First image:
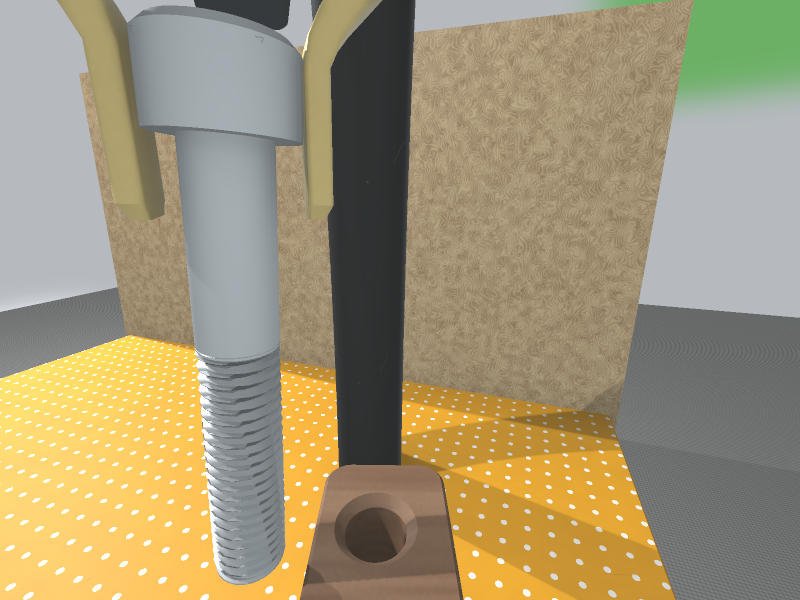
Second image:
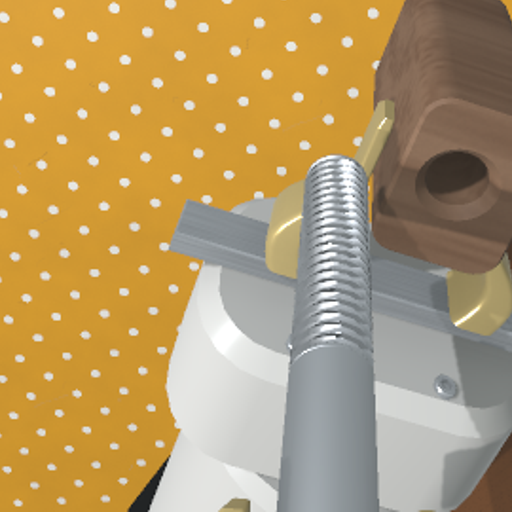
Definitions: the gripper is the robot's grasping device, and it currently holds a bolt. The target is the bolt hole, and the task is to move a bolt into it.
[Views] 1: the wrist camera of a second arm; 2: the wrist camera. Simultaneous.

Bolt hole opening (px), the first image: (376, 525)
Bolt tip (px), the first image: (251, 554)
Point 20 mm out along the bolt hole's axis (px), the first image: (377, 441)
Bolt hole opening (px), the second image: (458, 185)
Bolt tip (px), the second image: (336, 179)
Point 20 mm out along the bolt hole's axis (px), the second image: (470, 265)
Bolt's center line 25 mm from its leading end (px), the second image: (333, 281)
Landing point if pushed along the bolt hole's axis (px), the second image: (336, 177)
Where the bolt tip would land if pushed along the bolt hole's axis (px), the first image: (251, 555)
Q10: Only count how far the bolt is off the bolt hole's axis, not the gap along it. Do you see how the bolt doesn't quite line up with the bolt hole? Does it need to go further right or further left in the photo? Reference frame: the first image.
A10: It needs to go further right.
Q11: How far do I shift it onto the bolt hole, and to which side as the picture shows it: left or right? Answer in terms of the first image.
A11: 23 mm to the right
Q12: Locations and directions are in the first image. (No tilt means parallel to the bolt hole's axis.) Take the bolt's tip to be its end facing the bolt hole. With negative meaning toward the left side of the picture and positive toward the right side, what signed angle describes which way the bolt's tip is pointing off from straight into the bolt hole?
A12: -2°
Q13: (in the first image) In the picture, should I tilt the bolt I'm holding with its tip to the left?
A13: No
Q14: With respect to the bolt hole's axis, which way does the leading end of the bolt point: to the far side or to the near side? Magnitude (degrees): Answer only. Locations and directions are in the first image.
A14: 0°
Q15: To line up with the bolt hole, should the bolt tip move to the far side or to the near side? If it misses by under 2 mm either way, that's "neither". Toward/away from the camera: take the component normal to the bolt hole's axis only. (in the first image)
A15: neither
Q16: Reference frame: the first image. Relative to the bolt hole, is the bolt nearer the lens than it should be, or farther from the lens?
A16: Nearer
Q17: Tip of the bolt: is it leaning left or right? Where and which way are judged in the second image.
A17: Left.
